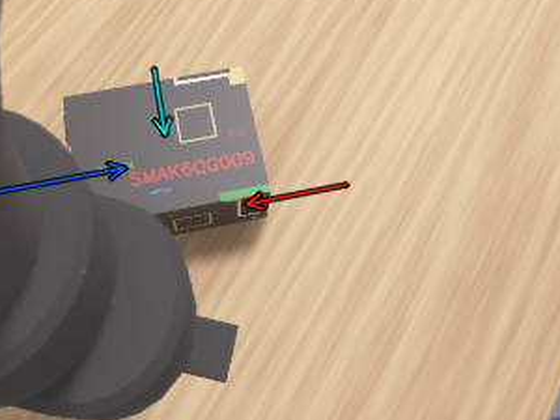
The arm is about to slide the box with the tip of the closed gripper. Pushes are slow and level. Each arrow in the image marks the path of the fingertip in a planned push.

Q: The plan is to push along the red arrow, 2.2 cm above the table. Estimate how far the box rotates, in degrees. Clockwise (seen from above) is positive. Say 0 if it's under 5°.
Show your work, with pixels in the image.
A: The push goes from (346, 184) to (246, 204).
In the image, it goes mostly left.
The center of mass is at (166, 158).
The push's line passes below the center of mass.
Pushing left, below the center of mass, turns it clockwise.
Answer: 11
